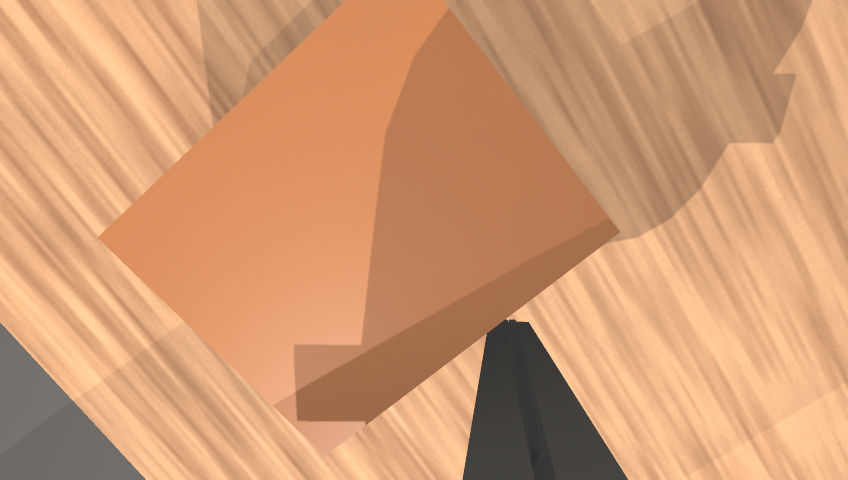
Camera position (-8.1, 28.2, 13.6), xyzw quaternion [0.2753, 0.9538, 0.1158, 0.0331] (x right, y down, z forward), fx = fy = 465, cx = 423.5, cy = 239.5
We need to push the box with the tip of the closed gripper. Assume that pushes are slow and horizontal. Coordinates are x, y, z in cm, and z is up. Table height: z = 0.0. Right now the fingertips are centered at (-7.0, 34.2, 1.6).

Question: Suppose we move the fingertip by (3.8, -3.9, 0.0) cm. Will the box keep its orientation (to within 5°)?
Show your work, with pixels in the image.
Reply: The push goes from (505, 333) to (312, 291).
In the image, it goes mostly left.
The center of mass is at (373, 209). Projected to the push's height, it's at (378, 201).
The push's line passes below the center of mass.
Pushing left, below the center of mass, turns it clockwise.
Answer: No
